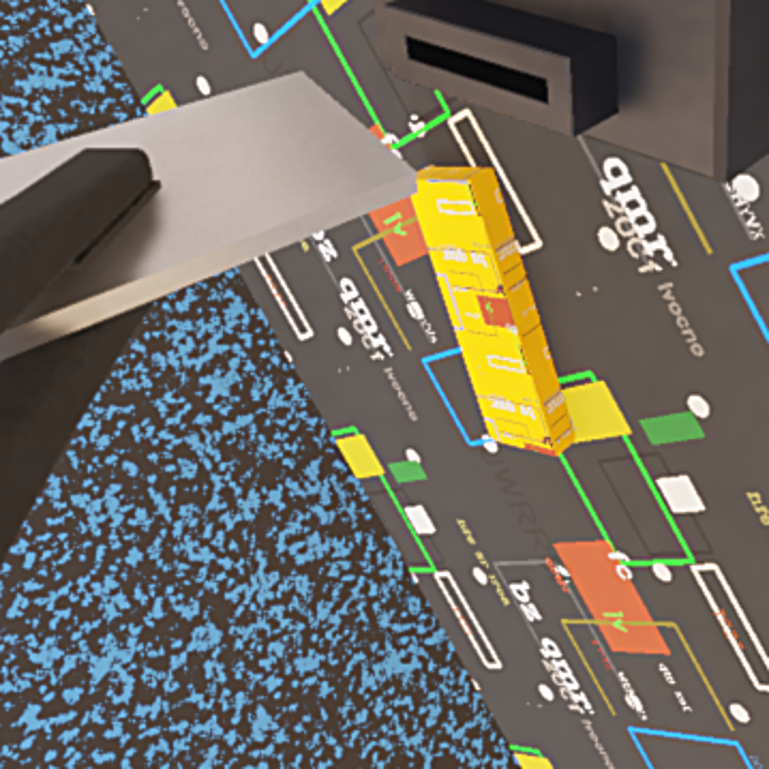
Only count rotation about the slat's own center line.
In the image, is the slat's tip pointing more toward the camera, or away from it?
Away

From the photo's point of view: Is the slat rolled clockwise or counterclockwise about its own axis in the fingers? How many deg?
10° clockwise

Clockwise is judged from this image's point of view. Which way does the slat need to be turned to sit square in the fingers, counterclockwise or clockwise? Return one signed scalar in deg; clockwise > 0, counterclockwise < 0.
-10

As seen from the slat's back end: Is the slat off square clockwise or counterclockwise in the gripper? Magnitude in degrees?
10° clockwise

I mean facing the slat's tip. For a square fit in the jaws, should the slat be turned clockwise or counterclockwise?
Clockwise
